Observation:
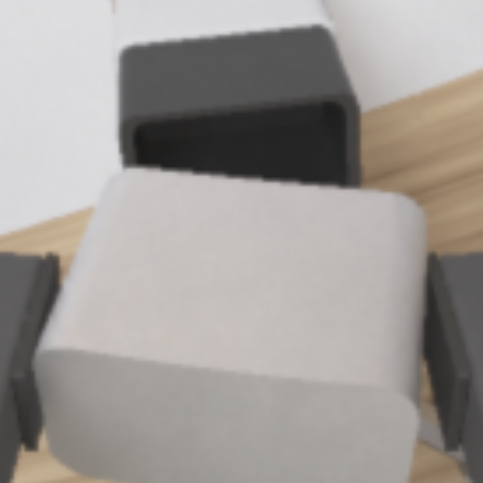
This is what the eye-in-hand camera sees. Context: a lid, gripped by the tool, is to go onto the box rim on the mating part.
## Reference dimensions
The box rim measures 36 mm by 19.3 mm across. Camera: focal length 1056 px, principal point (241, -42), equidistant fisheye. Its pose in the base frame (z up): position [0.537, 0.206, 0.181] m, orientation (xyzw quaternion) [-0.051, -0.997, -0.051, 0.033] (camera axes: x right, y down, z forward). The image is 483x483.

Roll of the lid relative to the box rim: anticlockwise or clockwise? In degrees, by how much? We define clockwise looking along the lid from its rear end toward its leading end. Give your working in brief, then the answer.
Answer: Across its leading end, its midline runs from (108, 233) to (422, 265)
Matched to the box rim, that would run from (109, 241) to (422, 257)
So it's rolled about 4° clockwise
Answer: 4° clockwise
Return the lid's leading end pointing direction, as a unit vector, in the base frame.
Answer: [-0.26, -0.35, -0.90]
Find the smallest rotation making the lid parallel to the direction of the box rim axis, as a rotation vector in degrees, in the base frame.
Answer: [4, -14, 4]
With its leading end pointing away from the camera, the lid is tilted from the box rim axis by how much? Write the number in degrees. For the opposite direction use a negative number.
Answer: -3
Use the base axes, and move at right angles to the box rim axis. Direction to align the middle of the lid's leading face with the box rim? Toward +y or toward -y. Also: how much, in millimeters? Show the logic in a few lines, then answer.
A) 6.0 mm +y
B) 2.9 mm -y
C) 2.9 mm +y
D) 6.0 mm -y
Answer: Move to the right ≈ -0.5 mm, along [-1.00, -0.07, 0.02]
Move further from the camera ≈ 3.0 mm, along [-0.08, 0.96, -0.28]
y: -0.5 × -0.07 + 3.0 × 0.96 = 2.9 mm
Answer: C
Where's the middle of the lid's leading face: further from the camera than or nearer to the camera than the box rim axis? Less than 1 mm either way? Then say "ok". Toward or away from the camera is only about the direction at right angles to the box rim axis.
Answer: Nearer
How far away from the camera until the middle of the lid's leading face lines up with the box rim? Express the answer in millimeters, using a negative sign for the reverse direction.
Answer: 3.0
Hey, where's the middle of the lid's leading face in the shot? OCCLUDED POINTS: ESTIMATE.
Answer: (262, 251)
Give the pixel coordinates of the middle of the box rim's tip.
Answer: (242, 160)
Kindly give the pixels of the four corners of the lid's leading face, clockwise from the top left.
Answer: (100, 162), (432, 194), (412, 328), (115, 296)
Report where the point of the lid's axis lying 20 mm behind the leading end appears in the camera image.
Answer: (236, 369)
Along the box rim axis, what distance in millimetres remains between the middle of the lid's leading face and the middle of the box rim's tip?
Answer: 26.0 mm
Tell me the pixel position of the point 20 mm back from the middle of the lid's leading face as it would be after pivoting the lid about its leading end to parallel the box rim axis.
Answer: (282, 358)
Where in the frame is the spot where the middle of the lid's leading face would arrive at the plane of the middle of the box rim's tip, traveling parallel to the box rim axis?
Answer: (242, 143)
